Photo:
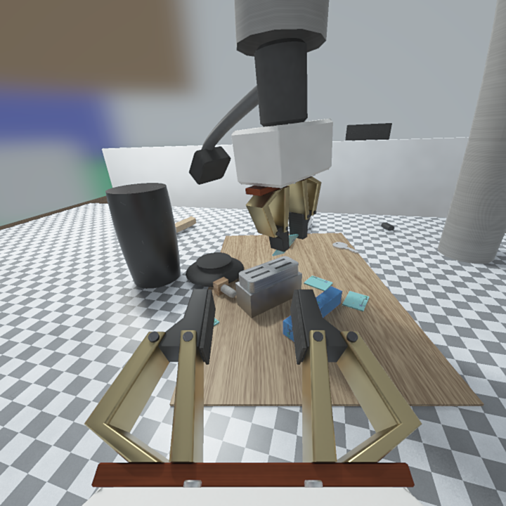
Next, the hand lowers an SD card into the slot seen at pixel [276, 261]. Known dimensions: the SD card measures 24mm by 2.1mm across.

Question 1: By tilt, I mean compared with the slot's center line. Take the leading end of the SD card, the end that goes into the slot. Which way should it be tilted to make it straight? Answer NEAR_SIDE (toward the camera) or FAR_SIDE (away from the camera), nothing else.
NEAR_SIDE
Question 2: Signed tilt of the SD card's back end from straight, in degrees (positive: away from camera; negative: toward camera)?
-8°
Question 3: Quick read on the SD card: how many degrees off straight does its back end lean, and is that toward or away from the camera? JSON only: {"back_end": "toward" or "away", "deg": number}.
{"back_end": "toward", "deg": 8}
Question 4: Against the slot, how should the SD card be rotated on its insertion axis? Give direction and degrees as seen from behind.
Clockwise 12°
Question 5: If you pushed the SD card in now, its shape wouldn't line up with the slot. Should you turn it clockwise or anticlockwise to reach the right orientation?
Turn it clockwise.
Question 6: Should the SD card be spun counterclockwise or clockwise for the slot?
Clockwise
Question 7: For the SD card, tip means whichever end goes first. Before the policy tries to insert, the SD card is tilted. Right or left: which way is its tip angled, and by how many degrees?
Left, 32 degrees
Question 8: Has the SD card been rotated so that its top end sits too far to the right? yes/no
yes
